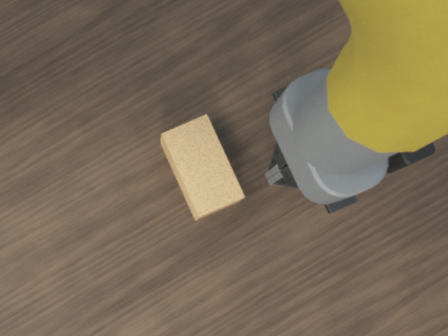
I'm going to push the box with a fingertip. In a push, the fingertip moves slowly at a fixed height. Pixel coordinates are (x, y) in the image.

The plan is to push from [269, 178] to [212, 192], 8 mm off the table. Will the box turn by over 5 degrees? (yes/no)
yes
